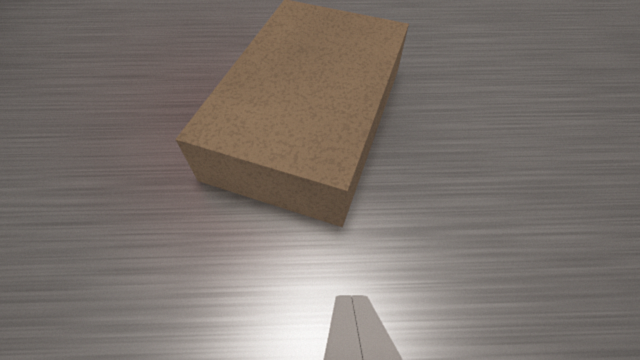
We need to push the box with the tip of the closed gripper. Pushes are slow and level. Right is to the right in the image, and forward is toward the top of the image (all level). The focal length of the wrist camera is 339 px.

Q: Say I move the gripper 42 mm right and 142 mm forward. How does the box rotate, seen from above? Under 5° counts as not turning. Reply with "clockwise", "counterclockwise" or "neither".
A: neither

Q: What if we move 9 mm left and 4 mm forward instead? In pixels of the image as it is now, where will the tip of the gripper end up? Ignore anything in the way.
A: [322, 287]

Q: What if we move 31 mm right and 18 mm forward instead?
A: [438, 247]

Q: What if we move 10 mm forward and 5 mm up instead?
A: [350, 266]

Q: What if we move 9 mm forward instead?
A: [349, 271]
